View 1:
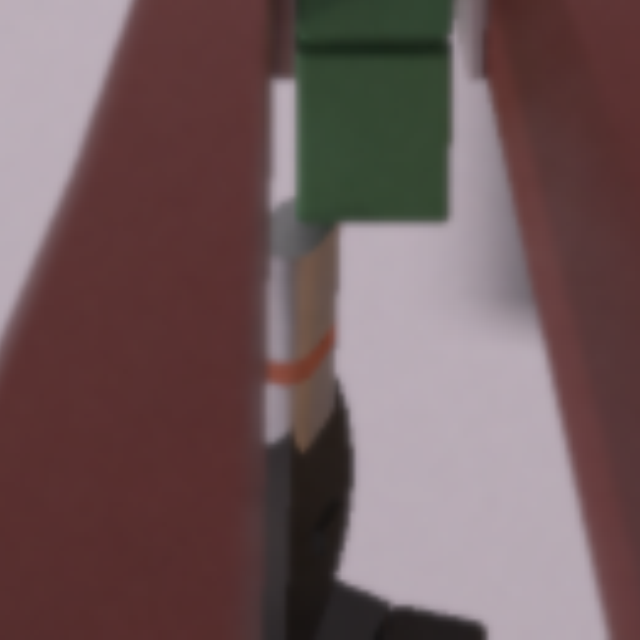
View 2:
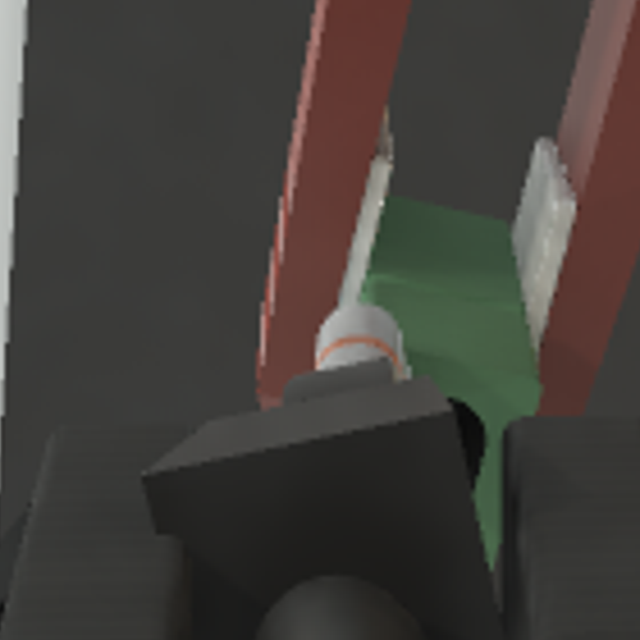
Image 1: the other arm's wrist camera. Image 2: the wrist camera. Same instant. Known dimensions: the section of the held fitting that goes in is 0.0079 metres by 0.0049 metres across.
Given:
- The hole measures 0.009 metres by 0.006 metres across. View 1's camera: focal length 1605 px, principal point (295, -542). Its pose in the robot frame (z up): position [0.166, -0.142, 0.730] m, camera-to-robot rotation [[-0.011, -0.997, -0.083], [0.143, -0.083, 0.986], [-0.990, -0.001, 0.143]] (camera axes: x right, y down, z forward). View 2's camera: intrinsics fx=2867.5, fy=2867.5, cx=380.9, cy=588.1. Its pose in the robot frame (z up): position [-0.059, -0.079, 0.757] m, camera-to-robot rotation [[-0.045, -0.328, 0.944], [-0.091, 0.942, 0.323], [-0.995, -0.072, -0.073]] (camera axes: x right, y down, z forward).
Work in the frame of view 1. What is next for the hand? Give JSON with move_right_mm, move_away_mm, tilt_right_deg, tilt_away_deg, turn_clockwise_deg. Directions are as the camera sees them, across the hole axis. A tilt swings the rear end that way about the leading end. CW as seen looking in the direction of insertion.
{"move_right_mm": 5.1, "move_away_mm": 5.7, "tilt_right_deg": 2, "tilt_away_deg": 3, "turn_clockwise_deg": 26}

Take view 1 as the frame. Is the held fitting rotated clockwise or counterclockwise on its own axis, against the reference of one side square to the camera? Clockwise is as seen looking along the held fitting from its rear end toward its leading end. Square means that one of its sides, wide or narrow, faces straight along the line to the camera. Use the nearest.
Counterclockwise

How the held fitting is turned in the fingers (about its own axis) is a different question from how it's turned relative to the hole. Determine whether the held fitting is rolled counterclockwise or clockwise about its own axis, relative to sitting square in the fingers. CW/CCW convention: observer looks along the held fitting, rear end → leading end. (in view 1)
Counterclockwise
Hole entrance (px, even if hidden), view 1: (369, 163)
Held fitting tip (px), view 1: (296, 226)
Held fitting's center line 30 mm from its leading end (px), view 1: (281, 620)
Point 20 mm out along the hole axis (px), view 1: (367, 409)
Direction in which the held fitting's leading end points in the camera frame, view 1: [0.04, -0.99, -0.12]
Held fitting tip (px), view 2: (366, 366)
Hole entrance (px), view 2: (429, 466)
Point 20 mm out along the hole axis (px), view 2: (441, 600)
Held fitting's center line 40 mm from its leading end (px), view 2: (354, 610)
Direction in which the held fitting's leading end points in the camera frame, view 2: [0.01, -0.35, 0.94]
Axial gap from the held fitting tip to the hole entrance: 1 mm
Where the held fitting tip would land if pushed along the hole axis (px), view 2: (366, 361)
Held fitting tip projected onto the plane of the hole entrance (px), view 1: (296, 212)
